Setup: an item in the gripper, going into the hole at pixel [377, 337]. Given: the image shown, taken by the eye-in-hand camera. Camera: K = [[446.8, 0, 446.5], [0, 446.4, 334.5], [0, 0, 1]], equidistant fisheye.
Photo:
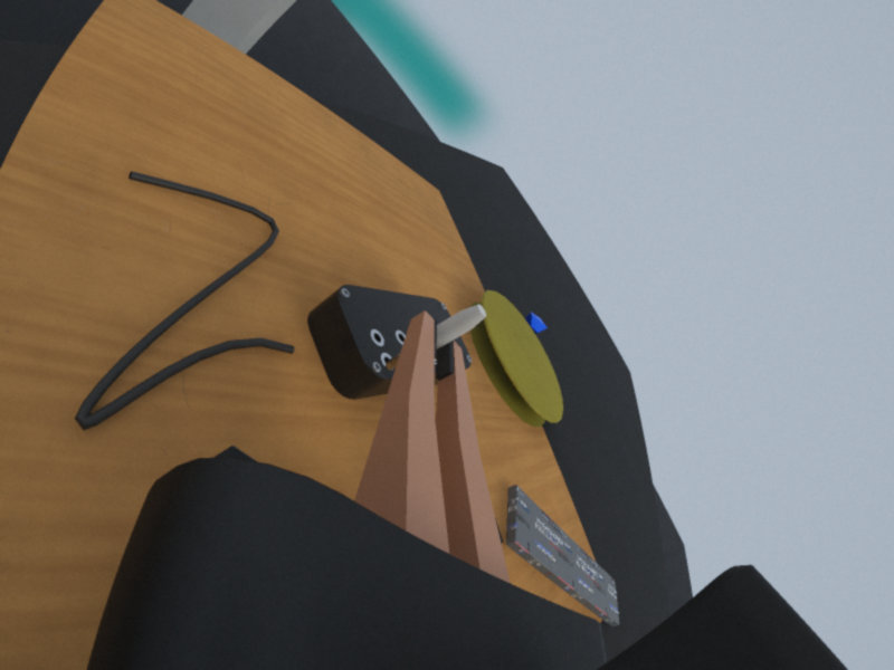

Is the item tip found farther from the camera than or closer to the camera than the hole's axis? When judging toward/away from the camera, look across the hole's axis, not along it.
closer
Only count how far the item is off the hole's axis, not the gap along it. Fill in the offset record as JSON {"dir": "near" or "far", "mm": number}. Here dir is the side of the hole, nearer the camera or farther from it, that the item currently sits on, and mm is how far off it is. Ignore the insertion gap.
{"dir": "near", "mm": 13.3}
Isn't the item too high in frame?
No
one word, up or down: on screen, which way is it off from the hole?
down
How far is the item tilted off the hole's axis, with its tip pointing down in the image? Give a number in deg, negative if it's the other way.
-1
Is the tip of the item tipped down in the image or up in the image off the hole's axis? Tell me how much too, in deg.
up, 1°
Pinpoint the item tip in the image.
(387, 366)
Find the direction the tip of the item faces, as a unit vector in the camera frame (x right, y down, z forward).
[-0.80, 0.47, 0.37]
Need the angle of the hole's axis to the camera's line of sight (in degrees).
59°
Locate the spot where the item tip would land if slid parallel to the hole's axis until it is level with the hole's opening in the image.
(379, 371)
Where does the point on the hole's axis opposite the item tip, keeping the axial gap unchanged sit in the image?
(385, 332)
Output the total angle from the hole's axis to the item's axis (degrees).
2°
